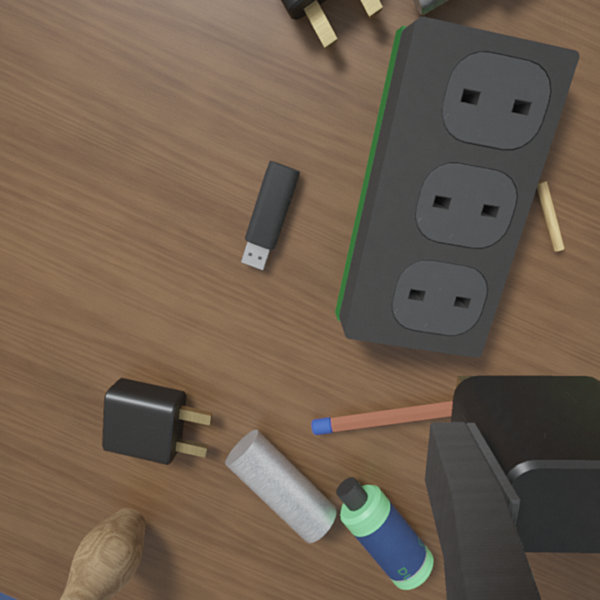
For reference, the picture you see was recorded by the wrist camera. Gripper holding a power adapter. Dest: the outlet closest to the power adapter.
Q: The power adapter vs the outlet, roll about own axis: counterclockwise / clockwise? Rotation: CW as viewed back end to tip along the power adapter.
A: counterclockwise
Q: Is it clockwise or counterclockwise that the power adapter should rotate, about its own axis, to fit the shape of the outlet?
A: clockwise
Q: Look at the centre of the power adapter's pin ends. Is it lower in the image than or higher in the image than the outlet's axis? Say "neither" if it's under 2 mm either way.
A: neither
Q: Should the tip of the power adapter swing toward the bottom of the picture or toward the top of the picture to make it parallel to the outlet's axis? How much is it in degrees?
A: up, 2 degrees
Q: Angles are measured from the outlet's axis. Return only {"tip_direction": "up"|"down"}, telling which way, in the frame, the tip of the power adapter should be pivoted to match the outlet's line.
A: {"tip_direction": "up"}
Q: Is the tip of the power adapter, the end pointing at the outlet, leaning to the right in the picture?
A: Yes
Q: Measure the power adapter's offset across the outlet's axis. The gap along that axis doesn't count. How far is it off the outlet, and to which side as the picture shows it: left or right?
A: 4.4 mm to the left
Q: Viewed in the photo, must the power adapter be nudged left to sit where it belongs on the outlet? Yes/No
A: No
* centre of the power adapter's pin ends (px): (501, 380)
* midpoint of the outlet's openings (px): (439, 299)
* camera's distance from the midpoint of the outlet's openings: 23.8 cm
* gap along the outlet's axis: 76.3 mm
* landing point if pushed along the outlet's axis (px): (430, 300)
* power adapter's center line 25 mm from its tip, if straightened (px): (541, 426)
